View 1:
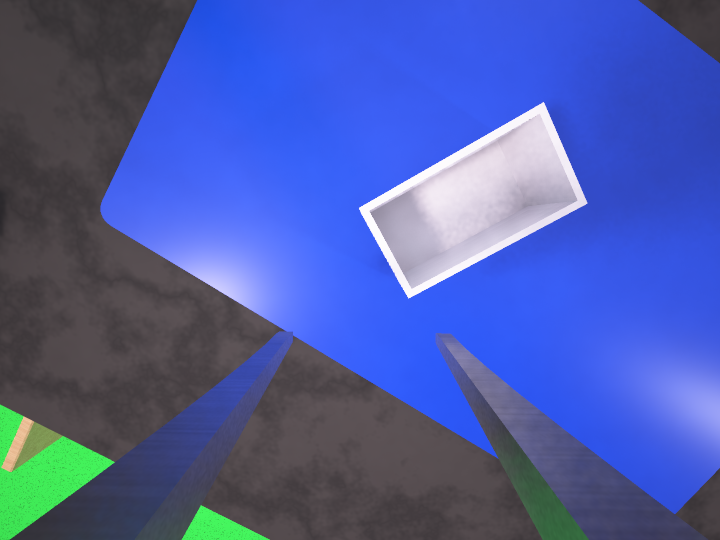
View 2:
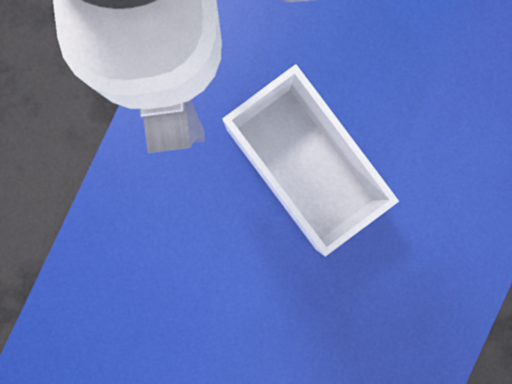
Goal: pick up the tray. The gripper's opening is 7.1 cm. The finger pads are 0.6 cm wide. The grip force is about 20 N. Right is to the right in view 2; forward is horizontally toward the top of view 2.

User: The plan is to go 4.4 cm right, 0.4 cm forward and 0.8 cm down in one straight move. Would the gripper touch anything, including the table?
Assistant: No.
